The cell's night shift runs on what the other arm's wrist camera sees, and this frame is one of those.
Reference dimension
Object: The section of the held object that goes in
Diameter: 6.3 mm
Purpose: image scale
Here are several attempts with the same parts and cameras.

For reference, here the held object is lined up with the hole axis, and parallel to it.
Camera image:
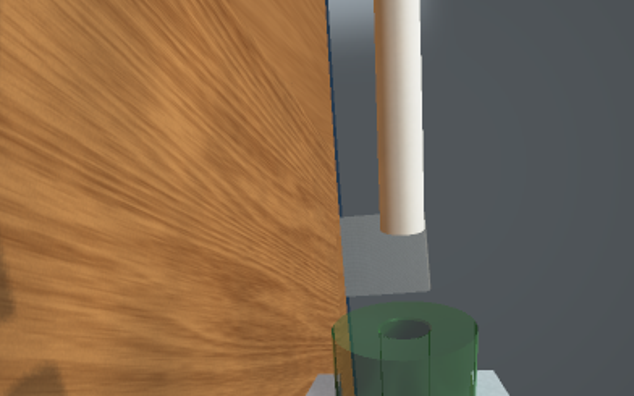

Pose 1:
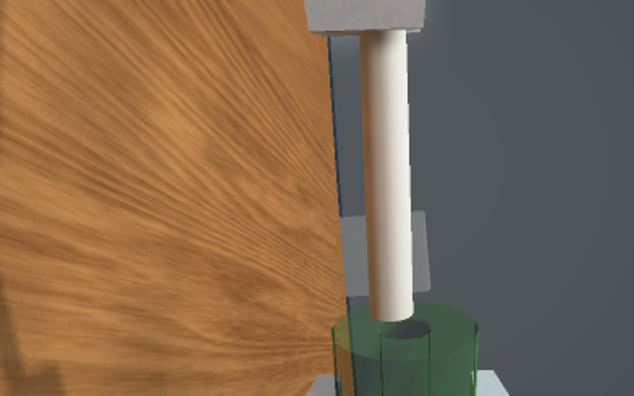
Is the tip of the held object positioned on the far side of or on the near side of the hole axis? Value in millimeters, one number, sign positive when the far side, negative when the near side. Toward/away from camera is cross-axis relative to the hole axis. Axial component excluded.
-1.8
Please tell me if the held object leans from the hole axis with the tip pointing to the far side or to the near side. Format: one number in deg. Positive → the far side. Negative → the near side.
0
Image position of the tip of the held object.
(391, 312)

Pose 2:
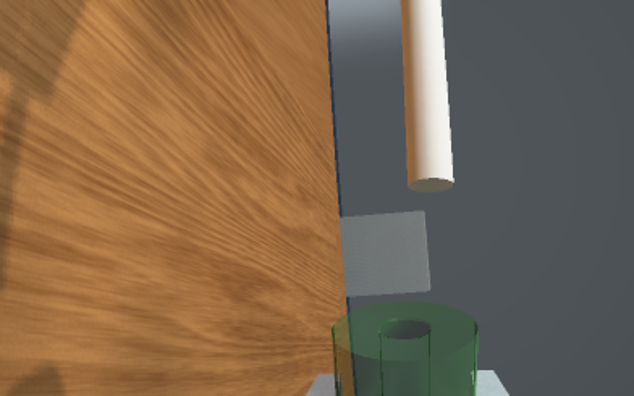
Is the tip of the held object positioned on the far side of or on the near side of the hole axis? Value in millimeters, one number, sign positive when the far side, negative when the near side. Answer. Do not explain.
-2.4
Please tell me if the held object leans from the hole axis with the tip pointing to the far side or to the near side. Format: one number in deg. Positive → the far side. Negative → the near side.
-30
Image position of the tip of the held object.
(430, 185)

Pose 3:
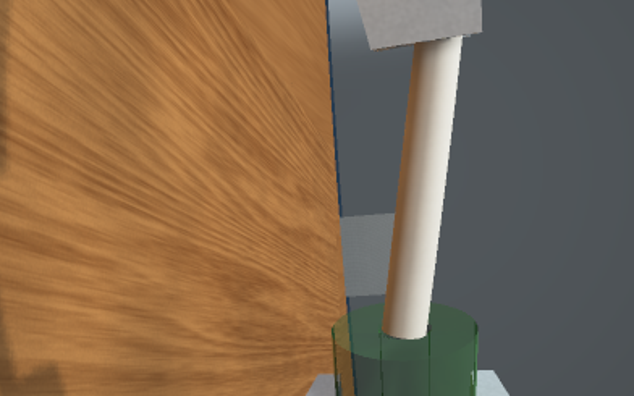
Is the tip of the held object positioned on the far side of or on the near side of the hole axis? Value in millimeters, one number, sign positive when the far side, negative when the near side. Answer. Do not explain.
-5.5
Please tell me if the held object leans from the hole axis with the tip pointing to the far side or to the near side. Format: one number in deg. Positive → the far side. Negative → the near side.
-5
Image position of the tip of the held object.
(404, 331)
